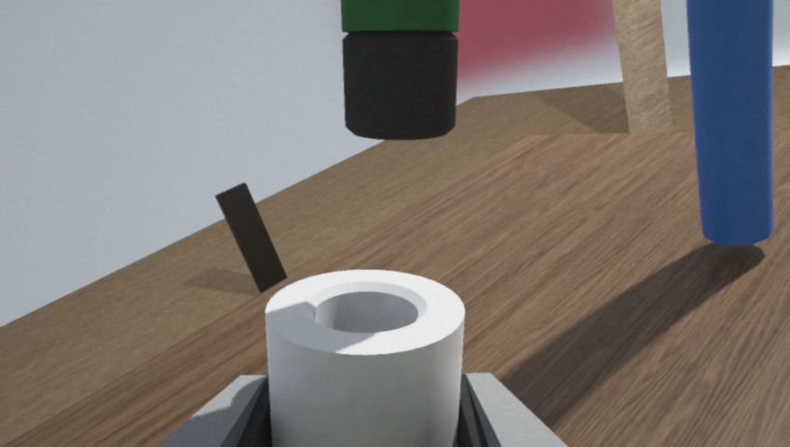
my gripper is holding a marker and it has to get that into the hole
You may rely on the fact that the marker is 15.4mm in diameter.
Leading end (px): [400, 132]
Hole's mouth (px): [366, 304]
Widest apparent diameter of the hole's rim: 105 px
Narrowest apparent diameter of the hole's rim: 44 px
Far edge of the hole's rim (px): [367, 284]
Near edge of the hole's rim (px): [364, 328]
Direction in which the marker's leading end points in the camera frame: [0.00, 0.94, 0.33]
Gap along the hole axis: 26 mm

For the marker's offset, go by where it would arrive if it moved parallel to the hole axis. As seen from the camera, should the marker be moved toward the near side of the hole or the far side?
near

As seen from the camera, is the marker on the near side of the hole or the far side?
far

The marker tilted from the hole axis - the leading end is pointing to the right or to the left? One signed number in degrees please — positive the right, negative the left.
1

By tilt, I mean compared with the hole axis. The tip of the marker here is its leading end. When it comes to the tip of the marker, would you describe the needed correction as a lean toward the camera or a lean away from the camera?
Toward

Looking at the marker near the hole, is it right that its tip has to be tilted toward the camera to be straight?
Yes
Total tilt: 4 degrees
